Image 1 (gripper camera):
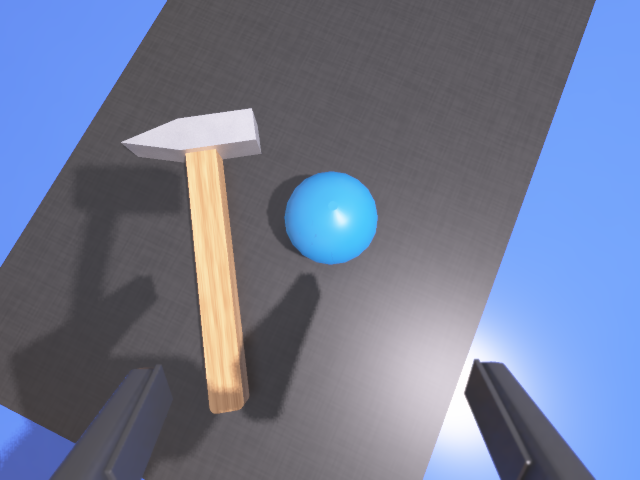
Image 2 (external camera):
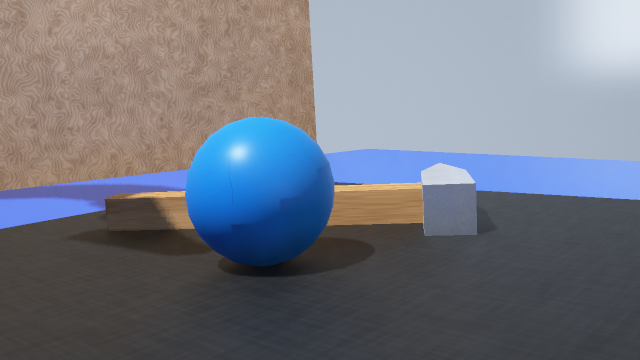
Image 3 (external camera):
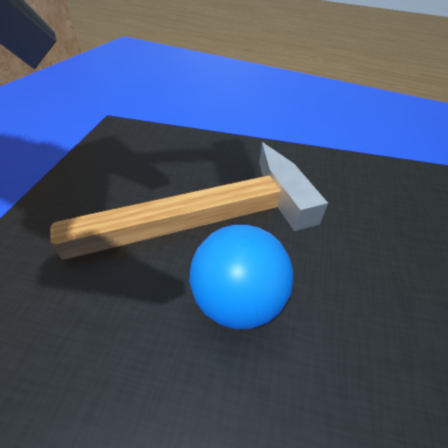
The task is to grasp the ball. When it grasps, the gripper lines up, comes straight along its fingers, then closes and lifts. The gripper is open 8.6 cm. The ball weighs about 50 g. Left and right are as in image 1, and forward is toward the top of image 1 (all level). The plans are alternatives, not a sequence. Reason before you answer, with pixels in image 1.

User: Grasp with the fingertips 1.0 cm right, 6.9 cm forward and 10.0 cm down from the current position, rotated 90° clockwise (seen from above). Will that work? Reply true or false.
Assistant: Open fingertips: (333, 156) and (337, 294)
Their height above the table: 2.1 cm
Way in: clear.
The fingers overlap it by 3.4 cm from their tips.
Width at the pads: 5.4 cm
Once gripped, the pads press on it head-on.
Weight: about 50 g
Center of mass: (330, 218)
The pads can hold that.
Answer: true

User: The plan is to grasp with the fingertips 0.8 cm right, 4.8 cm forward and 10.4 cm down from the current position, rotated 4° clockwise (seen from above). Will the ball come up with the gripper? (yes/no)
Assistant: Open fingertips: (259, 254) and (401, 263)
Their height above the table: 1.7 cm
Way in: clear.
The fingers overlap it by 1.4 cm from their tips.
They meet a corner or a slope.
That's too steep for friction to hold.
Answer: no

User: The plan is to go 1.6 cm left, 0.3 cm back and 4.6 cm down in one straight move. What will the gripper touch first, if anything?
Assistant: Path of the gripper's tip: (318, 378) to (279, 363)
Height above the table: 12.1 cm to 7.5 cm
Nothing is in the way.
Answer: Nothing
